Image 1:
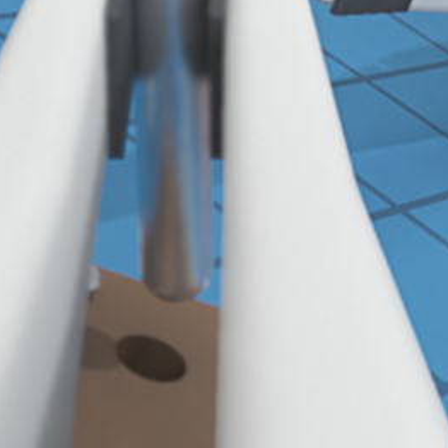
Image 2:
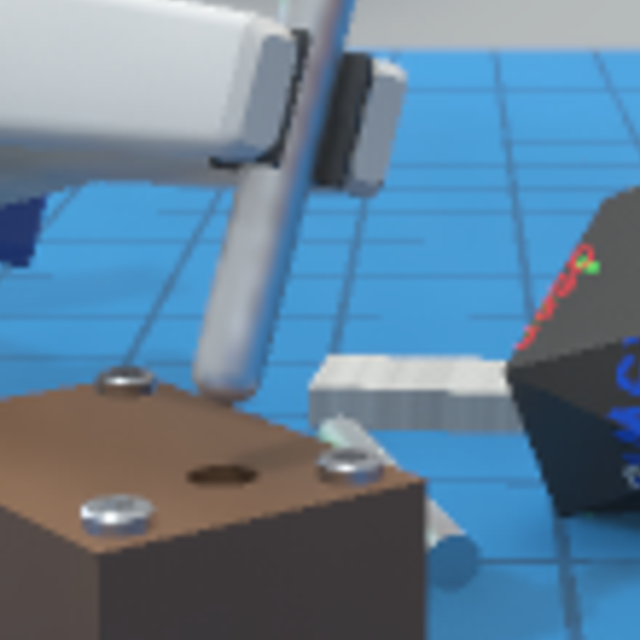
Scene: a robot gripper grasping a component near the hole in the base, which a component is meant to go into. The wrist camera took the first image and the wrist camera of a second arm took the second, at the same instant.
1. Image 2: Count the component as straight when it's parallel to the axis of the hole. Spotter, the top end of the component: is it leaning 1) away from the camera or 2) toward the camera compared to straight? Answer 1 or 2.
1

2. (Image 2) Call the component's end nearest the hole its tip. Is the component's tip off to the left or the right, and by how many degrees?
The left, 15°

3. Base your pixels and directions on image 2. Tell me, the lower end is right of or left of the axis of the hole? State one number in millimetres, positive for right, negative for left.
0
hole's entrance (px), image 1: (151, 358)
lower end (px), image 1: (176, 296)
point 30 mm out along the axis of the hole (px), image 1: (256, 90)
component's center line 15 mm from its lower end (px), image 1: (174, 156)
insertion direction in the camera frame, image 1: [-0.34, 0.89, 0.32]
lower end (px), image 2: (219, 404)
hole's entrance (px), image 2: (222, 476)
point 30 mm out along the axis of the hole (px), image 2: (216, 172)
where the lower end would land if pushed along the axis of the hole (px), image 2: (221, 476)
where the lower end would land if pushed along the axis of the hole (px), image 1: (152, 358)

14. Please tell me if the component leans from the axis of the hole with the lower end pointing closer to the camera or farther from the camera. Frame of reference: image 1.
farther
